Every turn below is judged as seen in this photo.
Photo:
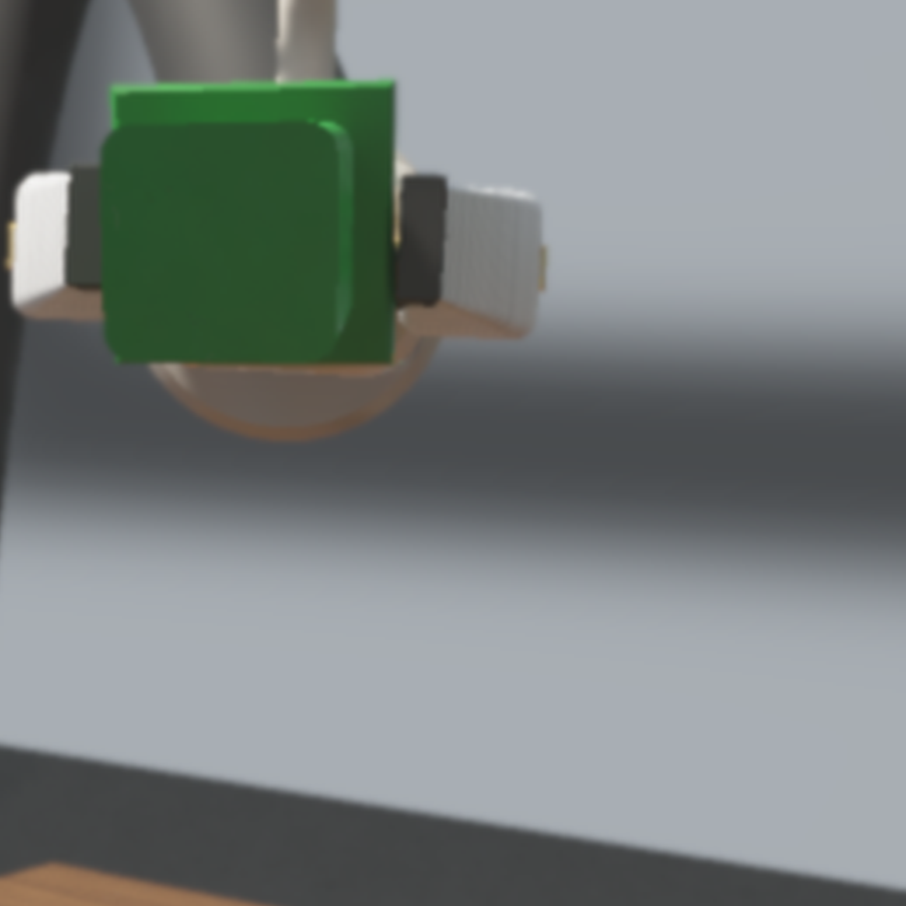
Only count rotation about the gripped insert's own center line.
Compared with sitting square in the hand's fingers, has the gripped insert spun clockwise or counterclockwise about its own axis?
counterclockwise
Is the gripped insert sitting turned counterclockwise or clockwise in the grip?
counterclockwise
